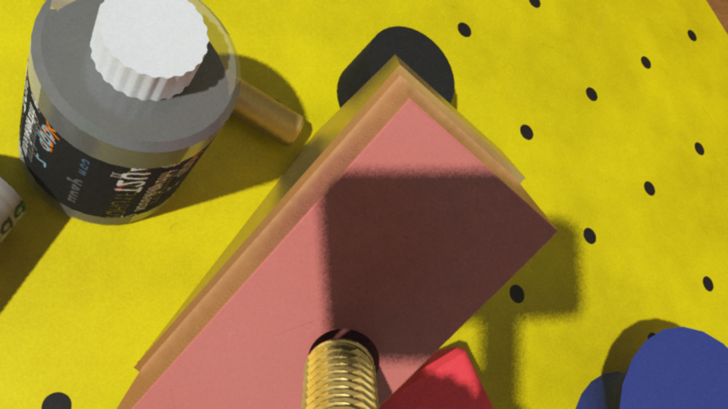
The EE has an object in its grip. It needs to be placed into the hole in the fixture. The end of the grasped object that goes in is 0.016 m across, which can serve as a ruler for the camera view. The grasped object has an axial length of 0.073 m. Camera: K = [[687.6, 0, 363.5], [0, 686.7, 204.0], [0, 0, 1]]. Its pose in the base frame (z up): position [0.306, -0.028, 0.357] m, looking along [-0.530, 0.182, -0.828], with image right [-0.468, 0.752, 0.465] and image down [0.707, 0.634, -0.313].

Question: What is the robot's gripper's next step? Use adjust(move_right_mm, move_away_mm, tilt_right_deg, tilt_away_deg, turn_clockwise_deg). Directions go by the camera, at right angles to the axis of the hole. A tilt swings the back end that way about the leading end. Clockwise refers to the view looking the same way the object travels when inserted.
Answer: adjust(0.8, -0.1, -3, -5, 0)
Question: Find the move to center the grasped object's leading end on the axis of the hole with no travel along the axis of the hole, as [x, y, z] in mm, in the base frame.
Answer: [-0.4, 0.6, 0.4]
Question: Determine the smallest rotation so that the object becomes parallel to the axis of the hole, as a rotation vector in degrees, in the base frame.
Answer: [4, -2, -4]
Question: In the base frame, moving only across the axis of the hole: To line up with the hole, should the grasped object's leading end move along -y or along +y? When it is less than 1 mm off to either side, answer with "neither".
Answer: neither
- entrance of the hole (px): [343, 361]
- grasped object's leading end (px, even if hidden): [339, 366]
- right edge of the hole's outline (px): [379, 363]
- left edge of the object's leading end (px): [307, 365]
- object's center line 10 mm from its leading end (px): [340, 394]
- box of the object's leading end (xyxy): [307, 339, 372, 393]
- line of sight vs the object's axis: 35°
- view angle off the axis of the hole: 30°
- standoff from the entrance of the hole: 2.5 mm
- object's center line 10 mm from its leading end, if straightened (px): [337, 391]
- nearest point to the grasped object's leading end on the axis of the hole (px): [343, 366]
